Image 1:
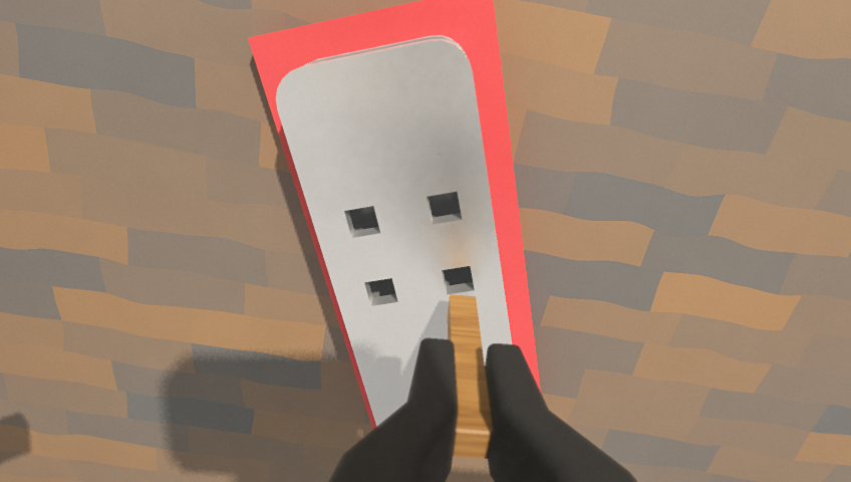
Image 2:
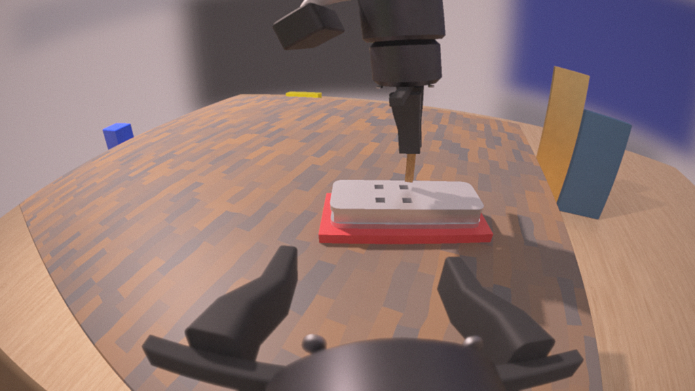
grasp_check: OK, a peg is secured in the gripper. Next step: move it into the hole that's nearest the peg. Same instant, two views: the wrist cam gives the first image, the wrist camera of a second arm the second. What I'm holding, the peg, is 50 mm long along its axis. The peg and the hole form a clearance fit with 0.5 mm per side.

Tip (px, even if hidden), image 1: (461, 305)
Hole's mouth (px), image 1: (458, 280)
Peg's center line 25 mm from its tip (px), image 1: (465, 362)
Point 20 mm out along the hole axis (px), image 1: (460, 319)
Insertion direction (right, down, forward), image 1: [0.02, -0.43, 0.90]
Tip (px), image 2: (409, 180)
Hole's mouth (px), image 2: (403, 187)
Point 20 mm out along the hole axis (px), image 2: (405, 167)
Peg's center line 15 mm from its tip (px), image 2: (410, 166)
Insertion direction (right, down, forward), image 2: [0.01, 0.86, 0.52]
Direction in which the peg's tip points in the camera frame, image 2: [0.01, 0.86, 0.52]
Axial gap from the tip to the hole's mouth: 7 mm
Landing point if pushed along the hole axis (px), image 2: (408, 187)
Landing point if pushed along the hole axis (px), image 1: (460, 292)
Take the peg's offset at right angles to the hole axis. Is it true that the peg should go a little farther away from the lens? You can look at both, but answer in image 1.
No
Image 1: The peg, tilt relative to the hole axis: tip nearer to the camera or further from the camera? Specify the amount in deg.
0°
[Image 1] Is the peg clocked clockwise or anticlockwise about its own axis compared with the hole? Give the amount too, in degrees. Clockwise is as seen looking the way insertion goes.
Clockwise, 15°
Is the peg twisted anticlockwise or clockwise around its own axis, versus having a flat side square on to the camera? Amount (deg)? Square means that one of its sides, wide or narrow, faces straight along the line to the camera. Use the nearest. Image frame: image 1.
Clockwise, 10°
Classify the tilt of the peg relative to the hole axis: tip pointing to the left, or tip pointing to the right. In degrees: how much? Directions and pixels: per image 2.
0°
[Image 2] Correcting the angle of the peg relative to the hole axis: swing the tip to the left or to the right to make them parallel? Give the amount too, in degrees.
0°
